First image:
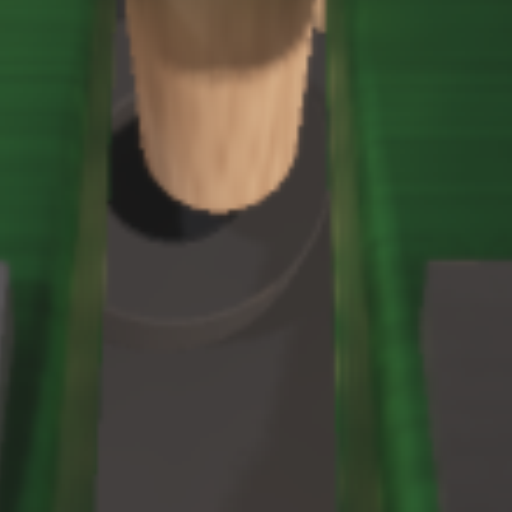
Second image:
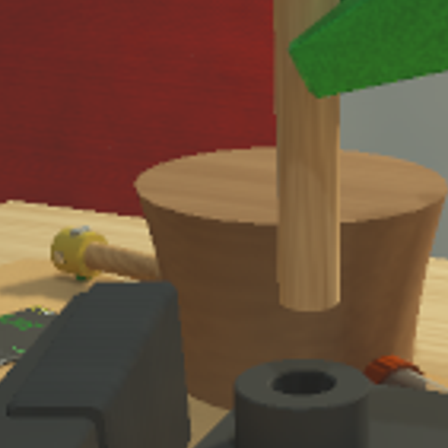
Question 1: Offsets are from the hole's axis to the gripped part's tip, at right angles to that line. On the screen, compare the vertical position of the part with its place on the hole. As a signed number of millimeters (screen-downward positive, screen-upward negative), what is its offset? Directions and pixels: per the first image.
+1.6 mm

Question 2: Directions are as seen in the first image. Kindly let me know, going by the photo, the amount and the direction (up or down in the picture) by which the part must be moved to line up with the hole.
Up, 1.6 mm

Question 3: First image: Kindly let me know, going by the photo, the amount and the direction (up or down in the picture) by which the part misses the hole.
Down, 1.6 mm

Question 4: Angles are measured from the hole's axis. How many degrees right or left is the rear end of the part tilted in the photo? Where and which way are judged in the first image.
5° left.

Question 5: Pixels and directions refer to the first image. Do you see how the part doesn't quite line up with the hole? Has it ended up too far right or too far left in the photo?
It's ended up too far right.

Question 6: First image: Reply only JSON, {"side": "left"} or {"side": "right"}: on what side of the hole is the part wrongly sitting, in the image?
{"side": "right"}

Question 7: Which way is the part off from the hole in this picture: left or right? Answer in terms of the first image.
right
